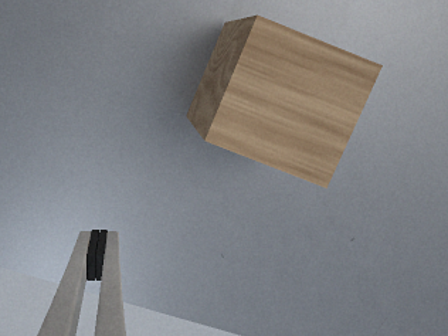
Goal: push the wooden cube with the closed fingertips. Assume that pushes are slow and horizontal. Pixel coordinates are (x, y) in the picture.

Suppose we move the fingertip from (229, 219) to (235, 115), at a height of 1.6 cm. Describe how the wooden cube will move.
It slides, and turns clockwise by about 5° (seen from above).
